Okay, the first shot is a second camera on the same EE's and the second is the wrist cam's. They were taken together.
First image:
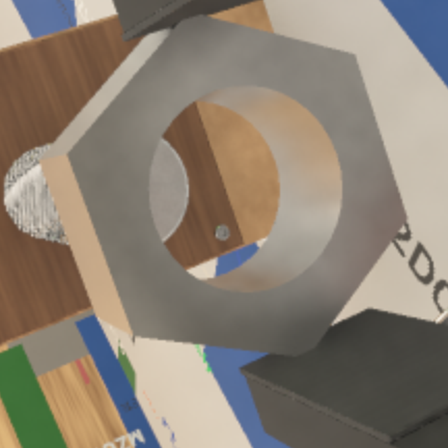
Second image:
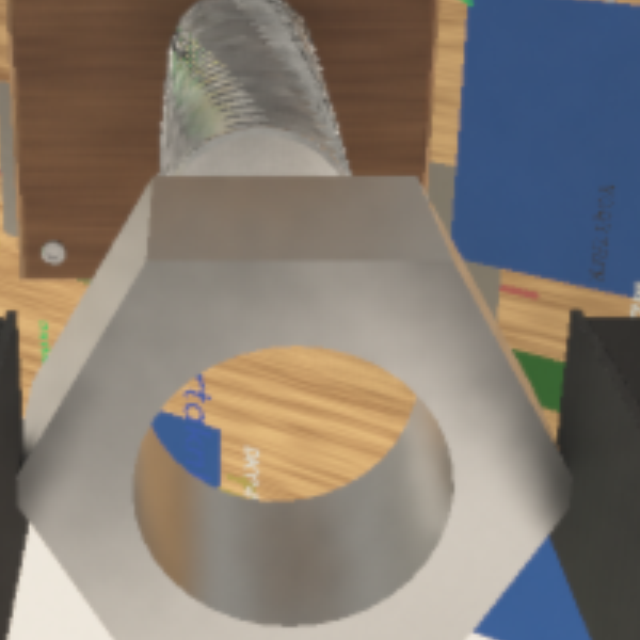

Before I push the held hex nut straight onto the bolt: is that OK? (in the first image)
Yes. It's lined up and straight, so push it straight on.
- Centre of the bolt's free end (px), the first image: [127, 190]
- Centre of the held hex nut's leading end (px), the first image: [197, 190]
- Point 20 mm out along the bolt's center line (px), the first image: [157, 189]
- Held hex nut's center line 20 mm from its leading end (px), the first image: [248, 188]
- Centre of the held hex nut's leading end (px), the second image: [279, 380]
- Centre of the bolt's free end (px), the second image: [258, 227]
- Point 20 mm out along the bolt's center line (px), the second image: [266, 293]
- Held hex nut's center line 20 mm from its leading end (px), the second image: [292, 489]
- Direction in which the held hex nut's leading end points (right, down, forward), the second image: [0.03, -0.41, 0.91]
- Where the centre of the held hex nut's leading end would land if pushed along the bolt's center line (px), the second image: [261, 228]
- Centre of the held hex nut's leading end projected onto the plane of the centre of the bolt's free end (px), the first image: [127, 192]
